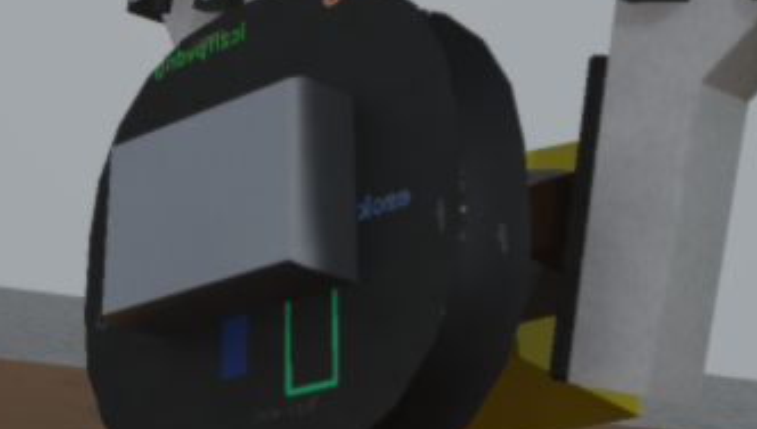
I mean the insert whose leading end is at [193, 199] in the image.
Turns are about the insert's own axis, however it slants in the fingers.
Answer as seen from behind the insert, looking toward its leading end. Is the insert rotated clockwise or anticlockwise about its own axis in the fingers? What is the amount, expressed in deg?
18.2° clockwise
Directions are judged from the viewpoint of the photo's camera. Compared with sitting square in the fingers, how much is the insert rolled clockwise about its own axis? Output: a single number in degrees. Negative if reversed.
-18.2
